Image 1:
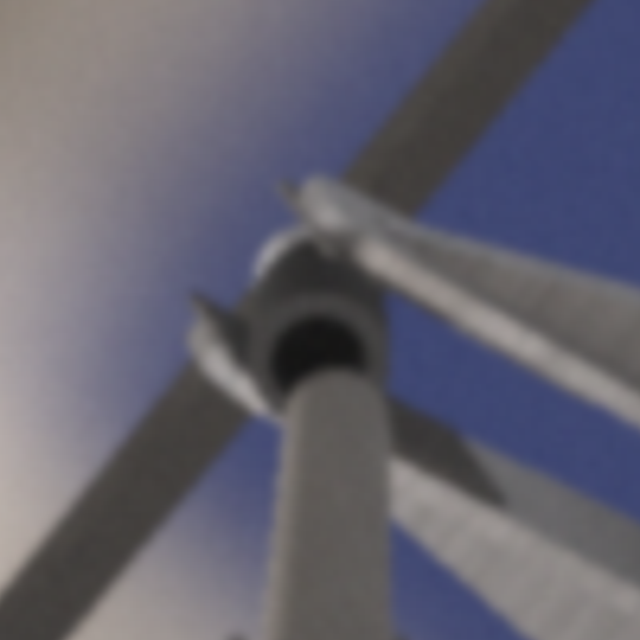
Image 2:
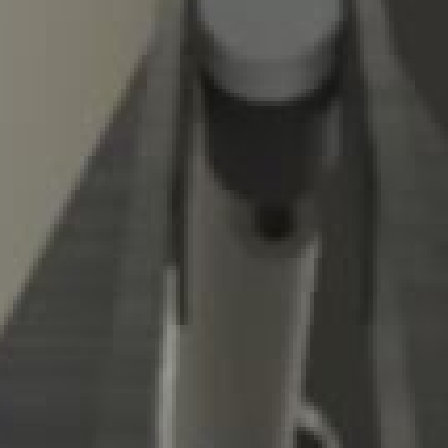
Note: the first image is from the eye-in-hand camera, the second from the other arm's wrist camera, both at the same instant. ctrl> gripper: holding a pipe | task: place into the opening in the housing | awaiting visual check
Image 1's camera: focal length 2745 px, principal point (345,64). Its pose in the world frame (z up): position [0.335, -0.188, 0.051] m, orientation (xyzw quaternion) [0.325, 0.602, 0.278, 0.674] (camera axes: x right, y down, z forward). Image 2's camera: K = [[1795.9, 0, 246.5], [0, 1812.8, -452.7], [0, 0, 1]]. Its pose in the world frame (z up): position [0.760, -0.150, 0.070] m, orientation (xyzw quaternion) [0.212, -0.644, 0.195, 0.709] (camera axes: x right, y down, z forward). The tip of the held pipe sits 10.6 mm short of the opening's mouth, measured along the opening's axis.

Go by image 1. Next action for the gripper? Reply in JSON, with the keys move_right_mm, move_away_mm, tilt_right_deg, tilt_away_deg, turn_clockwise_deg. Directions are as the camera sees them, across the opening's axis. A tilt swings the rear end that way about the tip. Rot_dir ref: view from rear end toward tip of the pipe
{"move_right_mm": -1.6, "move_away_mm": -1.8, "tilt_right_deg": 1, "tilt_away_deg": 3, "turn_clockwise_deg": 0}
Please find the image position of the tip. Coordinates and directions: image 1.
(337,421)
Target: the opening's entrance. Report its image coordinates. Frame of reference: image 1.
(319,362)
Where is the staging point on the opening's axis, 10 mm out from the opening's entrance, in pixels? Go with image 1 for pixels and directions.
(318,399)
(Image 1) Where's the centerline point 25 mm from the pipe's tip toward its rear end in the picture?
(333,513)
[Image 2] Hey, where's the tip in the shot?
(275,218)
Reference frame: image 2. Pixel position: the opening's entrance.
(270,142)
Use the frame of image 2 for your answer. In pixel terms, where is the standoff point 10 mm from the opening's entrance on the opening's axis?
(270,193)
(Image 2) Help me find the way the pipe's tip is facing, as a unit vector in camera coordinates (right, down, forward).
[0.02, -0.70, -0.71]
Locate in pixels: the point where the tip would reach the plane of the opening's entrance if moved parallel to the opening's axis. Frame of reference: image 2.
(274,164)
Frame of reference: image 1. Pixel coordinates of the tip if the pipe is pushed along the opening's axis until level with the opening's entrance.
(337,380)
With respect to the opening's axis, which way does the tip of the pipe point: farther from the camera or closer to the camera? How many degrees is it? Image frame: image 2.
3° closer
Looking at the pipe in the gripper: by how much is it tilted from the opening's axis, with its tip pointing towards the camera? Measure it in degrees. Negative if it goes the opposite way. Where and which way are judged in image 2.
3
